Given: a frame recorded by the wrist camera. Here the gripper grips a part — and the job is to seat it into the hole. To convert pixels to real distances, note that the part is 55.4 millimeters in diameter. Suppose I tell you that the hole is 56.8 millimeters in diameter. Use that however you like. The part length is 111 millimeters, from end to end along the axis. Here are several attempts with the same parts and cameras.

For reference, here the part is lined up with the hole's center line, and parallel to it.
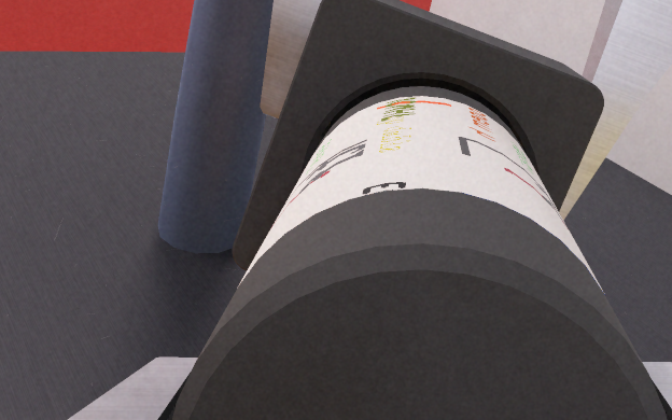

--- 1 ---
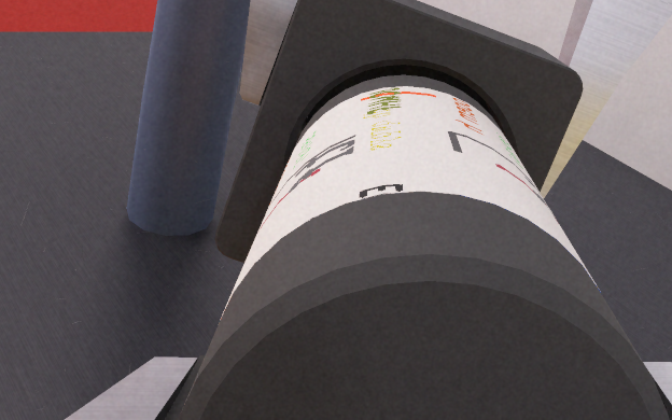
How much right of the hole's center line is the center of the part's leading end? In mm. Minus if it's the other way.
-0.2
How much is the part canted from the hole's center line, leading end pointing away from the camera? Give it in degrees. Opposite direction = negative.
0
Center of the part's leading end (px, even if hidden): (402, 185)

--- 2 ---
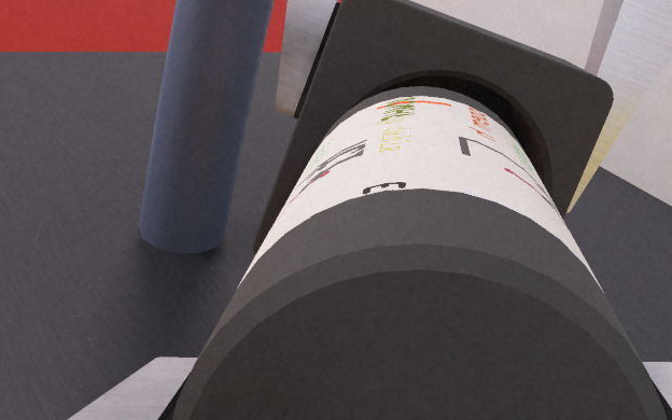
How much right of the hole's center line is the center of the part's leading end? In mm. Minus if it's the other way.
-4.9
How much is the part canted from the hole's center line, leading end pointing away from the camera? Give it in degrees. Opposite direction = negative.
1
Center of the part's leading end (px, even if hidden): (419, 196)

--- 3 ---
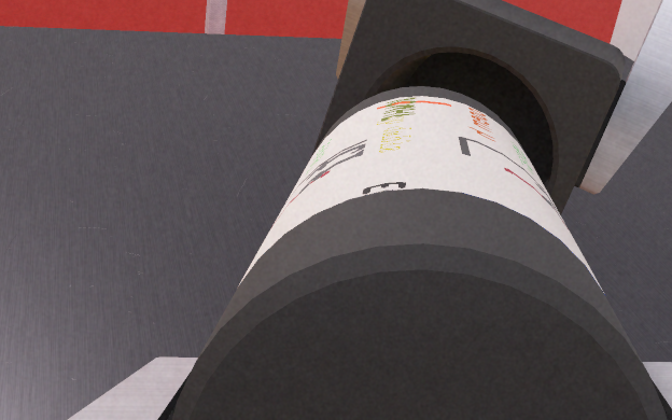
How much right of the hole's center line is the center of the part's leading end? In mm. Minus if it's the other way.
0.2
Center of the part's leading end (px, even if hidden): (419, 196)

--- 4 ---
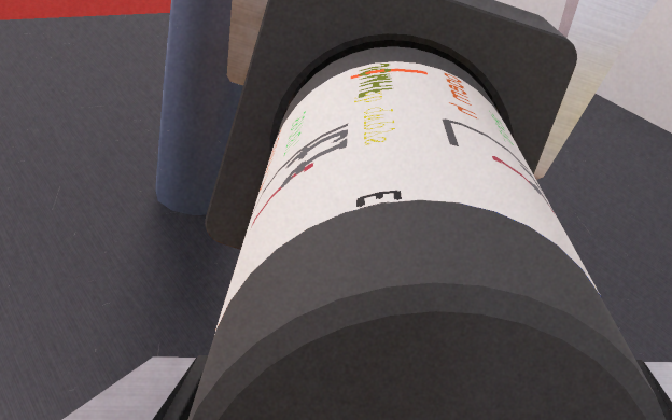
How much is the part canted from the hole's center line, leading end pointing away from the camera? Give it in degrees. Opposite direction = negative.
-3
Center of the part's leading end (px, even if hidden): (391, 156)

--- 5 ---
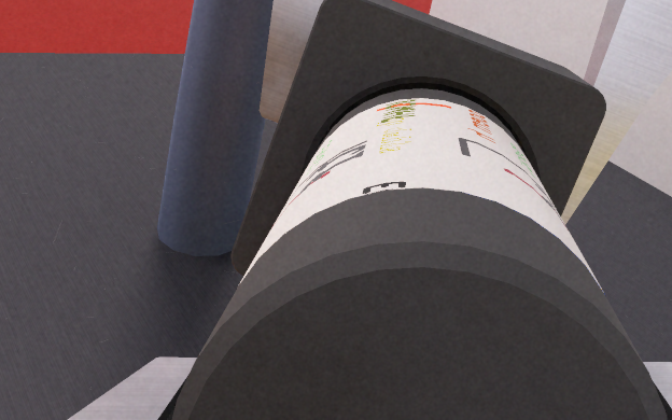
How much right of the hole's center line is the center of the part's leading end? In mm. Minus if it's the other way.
-0.2
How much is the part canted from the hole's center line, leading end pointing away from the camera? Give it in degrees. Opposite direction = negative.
0
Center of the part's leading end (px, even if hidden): (419, 198)

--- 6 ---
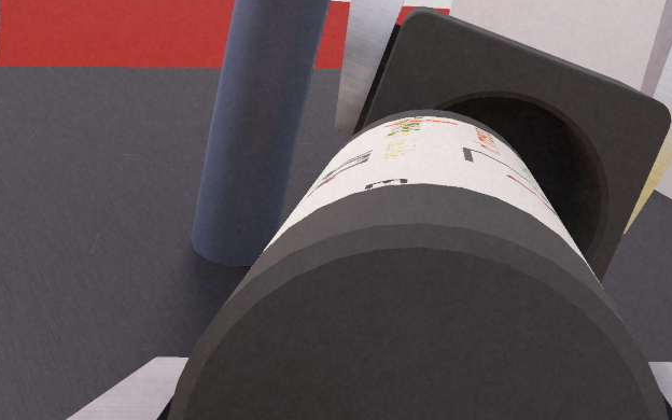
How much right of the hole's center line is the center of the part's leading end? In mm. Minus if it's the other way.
-17.4
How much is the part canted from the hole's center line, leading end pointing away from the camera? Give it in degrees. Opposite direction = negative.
3
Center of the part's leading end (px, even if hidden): (427, 220)
